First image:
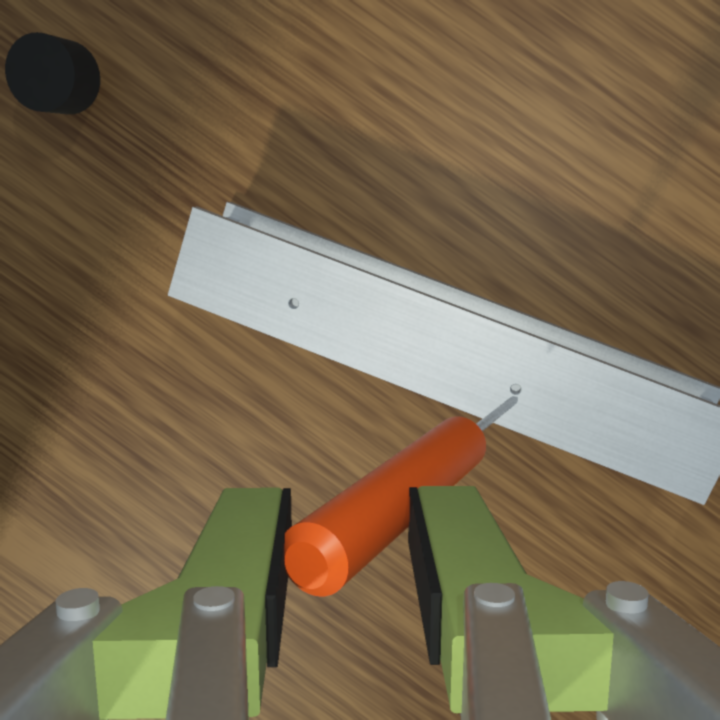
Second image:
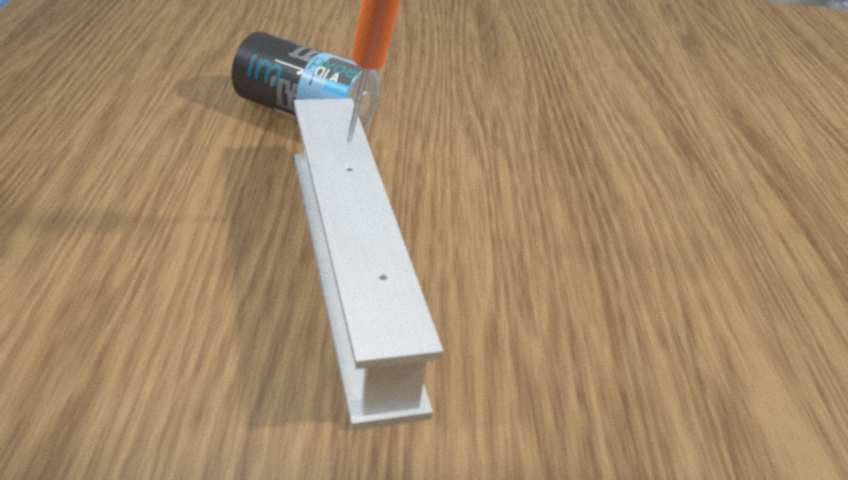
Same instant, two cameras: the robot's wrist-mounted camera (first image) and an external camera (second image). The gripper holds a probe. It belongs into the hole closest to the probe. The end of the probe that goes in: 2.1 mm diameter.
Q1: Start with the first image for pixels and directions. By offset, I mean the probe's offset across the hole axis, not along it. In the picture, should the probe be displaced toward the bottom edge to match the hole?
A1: Yes

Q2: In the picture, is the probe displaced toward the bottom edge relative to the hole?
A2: No

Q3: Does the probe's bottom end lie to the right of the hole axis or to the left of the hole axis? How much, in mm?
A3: 0 mm

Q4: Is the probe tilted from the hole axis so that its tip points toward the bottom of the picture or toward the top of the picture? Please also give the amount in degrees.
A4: 1 degree down

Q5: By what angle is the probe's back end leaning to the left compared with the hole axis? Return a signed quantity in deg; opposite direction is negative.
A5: 16
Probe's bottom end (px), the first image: (517, 397)
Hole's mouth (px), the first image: (515, 389)
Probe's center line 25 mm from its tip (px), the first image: (483, 424)
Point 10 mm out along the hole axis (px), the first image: (515, 400)
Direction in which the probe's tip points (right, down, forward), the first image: [0.44, -0.20, 0.87]
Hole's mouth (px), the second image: (349, 169)
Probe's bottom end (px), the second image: (348, 144)
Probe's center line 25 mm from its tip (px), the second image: (360, 92)
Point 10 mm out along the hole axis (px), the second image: (350, 145)
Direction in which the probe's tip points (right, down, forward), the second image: [-0.24, 0.59, 0.77]
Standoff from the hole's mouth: 10 mm
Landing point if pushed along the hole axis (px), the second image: (347, 169)
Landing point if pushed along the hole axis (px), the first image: (517, 386)

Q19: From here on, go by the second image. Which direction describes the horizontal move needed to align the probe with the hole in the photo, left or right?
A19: Right
